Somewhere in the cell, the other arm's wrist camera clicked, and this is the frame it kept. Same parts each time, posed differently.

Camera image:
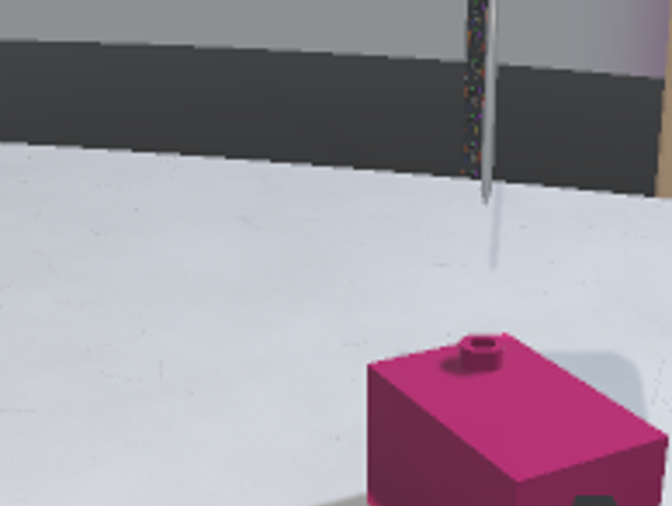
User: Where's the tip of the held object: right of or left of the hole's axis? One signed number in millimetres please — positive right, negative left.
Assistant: -0.4
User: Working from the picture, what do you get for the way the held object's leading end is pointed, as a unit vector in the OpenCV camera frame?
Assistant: [-0.04, 0.98, 0.19]

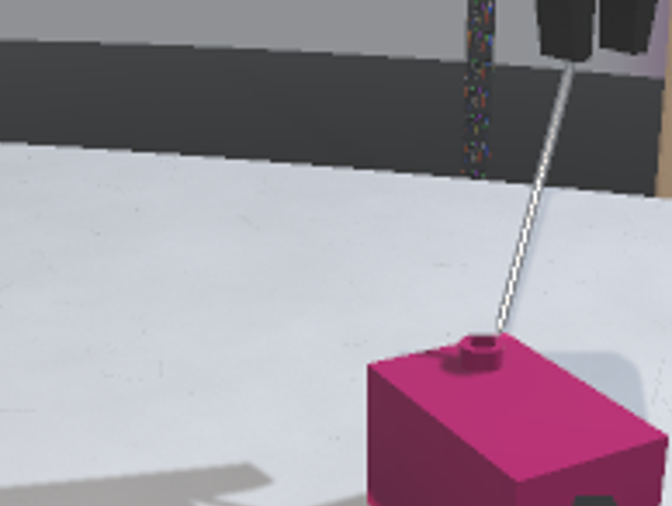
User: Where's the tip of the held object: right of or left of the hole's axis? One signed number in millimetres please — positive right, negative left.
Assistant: +2.6
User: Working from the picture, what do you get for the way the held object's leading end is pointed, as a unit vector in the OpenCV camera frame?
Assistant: [-0.27, 0.96, -0.11]

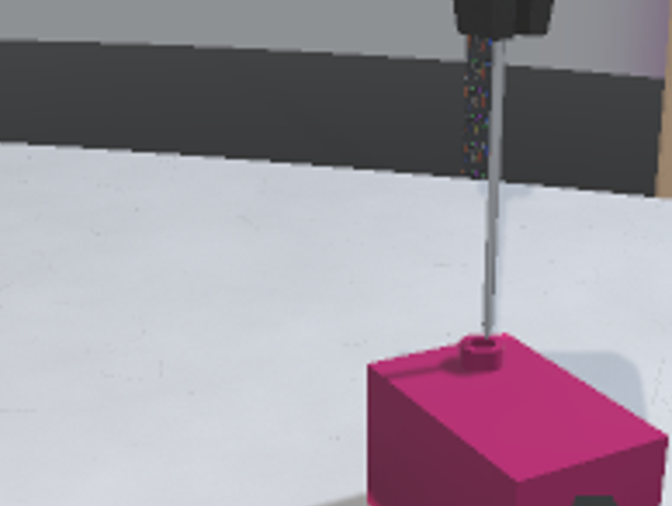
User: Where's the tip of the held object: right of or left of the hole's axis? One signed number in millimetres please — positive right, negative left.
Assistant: +0.8
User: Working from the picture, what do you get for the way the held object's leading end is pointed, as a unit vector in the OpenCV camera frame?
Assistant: [-0.03, 0.92, 0.40]

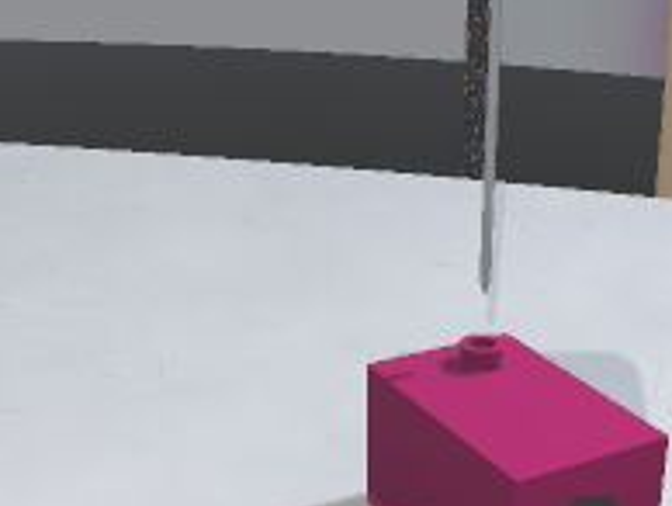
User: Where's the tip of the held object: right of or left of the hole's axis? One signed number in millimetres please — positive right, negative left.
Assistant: 0.0
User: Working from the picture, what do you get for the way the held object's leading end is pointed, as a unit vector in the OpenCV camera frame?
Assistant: [-0.03, 0.92, 0.40]
